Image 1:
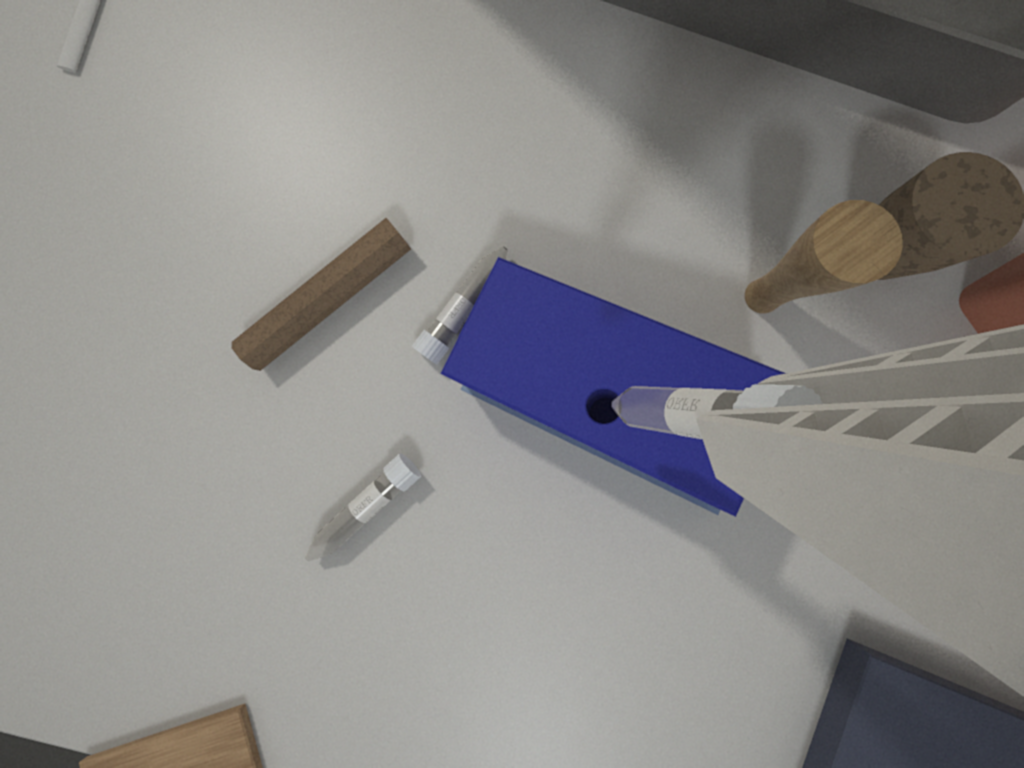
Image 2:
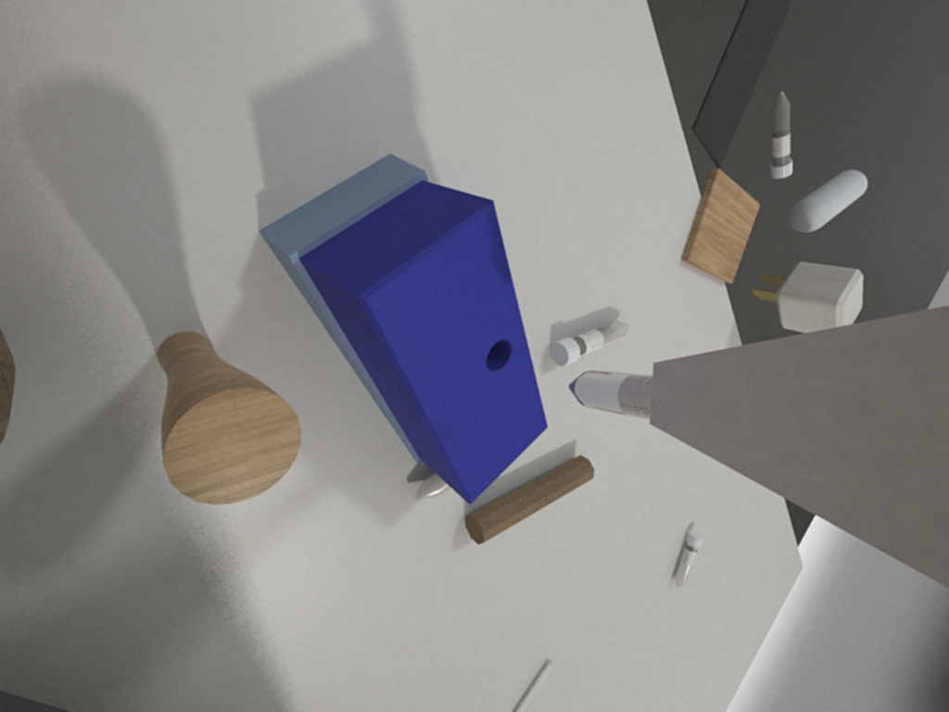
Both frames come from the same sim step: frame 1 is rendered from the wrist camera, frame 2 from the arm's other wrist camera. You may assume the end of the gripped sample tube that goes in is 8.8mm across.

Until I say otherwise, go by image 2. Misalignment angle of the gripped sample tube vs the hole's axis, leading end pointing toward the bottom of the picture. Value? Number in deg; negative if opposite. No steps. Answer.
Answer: 11
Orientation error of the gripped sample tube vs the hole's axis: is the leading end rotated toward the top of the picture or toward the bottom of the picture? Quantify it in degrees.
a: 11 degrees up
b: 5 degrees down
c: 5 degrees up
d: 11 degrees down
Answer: d
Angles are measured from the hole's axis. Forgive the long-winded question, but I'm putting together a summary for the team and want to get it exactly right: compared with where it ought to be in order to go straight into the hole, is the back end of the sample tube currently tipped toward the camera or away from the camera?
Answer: Toward
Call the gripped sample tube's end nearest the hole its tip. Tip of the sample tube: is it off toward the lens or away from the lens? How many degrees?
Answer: Away from the lens, 32°
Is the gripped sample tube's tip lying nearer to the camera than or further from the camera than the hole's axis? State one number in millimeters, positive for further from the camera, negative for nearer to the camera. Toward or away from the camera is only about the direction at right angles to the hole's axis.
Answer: -3.1
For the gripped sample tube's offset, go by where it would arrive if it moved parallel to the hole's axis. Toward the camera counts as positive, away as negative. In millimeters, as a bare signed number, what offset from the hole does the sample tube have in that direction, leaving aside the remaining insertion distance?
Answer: 3.1
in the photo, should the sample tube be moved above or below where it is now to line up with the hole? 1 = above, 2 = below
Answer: 2
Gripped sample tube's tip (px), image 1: [615, 404]
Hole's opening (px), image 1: [603, 406]
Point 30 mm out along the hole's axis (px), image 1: [600, 391]
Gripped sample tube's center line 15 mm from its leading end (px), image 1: [656, 408]
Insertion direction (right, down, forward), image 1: [0.20, 0.15, 0.97]
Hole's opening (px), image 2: [499, 356]
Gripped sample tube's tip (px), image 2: [572, 386]
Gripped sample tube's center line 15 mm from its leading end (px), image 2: [610, 391]
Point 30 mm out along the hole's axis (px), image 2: [583, 405]
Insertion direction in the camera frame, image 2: [-0.66, -0.40, 0.64]
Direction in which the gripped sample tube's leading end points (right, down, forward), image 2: [-0.35, -0.01, 0.94]
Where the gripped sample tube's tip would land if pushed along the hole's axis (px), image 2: [498, 344]
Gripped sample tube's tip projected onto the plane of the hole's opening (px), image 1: [615, 414]
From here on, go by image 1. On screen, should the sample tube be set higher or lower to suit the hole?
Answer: higher
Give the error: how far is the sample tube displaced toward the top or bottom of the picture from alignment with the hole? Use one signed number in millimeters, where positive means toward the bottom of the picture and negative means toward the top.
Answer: +2.5 mm
